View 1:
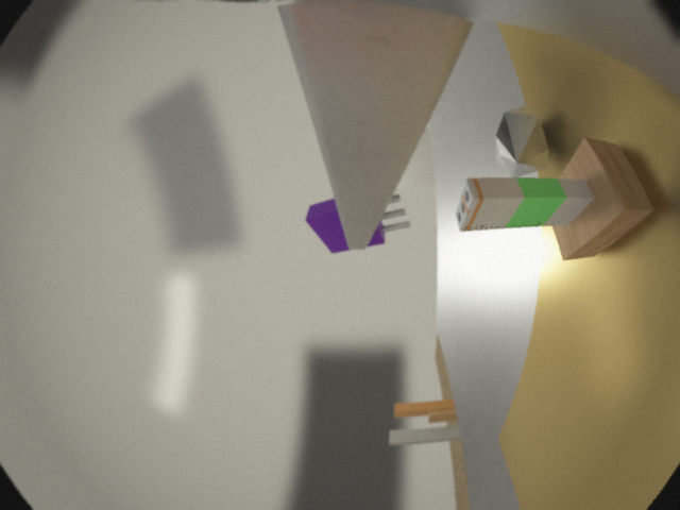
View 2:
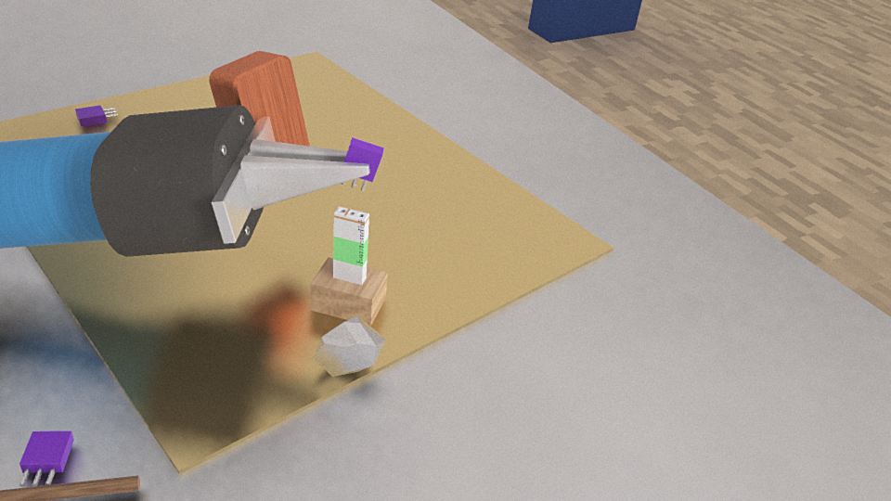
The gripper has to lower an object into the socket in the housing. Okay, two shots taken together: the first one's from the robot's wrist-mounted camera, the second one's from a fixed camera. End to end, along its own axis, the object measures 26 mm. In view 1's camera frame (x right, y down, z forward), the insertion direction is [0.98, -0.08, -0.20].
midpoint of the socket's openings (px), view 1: (462, 207)
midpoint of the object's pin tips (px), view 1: (405, 211)
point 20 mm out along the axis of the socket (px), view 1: (390, 212)
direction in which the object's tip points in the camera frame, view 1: [0.89, -0.16, -0.43]
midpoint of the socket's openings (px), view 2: (351, 212)
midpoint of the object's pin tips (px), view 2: (352, 186)
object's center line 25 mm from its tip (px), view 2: (366, 147)
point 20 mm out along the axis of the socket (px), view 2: (352, 179)
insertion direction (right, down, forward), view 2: [-0.10, 0.80, 0.60]
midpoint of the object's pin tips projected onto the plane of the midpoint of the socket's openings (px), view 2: (352, 213)
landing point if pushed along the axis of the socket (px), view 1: (462, 207)

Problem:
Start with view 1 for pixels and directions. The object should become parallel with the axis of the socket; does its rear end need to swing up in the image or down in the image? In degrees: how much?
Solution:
up, 7.4°

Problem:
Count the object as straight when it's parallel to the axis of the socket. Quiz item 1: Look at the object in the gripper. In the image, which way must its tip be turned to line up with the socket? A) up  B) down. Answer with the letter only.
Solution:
B

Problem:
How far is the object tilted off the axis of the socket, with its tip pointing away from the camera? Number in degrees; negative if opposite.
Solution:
-13.2

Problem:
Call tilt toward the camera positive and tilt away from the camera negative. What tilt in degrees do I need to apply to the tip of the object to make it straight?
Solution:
-13.2°

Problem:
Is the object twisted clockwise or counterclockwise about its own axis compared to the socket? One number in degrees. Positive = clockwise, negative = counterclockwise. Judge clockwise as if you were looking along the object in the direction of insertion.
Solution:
-13.9
